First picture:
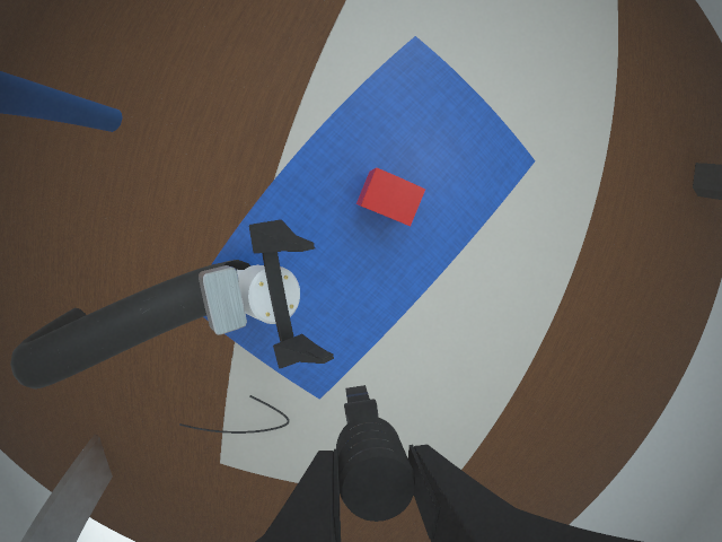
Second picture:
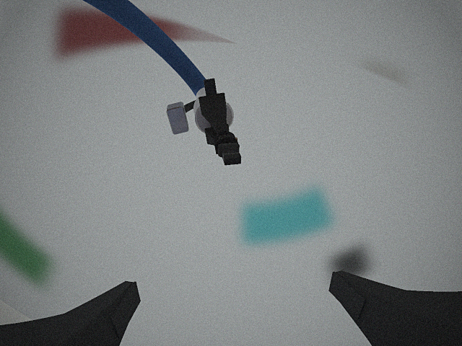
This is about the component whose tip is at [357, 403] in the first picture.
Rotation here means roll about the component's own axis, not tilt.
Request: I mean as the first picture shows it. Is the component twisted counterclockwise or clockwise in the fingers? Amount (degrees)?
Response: Counterclockwise, 7.3°
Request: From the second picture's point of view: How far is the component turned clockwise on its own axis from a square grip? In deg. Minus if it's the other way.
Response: 7.3
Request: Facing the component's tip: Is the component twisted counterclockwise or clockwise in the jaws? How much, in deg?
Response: Clockwise, 7.3°
